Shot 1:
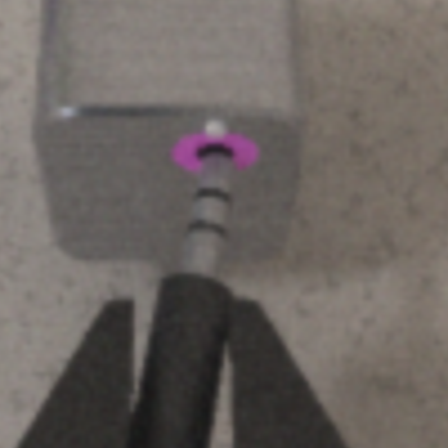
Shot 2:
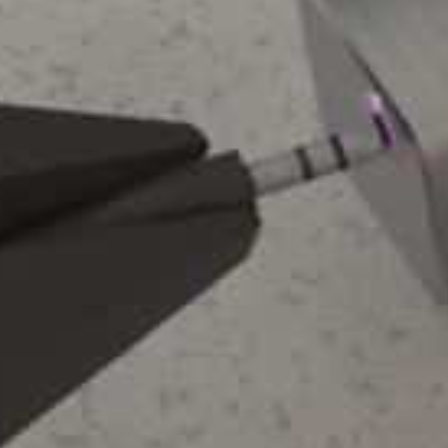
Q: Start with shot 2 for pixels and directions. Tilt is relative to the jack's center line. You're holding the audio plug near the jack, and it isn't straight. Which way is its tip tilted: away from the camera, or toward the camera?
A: toward
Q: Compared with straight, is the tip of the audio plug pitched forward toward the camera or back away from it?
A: The tip is pitched forward toward the camera.
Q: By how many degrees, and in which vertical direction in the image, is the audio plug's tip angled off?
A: 9.7° down
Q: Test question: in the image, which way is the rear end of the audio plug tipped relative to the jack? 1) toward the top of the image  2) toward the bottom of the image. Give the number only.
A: 1
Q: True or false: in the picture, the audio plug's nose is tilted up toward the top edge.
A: False
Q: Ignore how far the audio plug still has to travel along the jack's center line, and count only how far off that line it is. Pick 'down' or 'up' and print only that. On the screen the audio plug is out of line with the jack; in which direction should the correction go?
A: up
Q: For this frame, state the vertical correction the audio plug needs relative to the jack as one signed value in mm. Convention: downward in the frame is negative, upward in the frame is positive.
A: +0.8 mm
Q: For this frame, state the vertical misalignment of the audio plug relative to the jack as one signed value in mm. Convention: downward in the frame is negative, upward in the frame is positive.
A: -0.8 mm
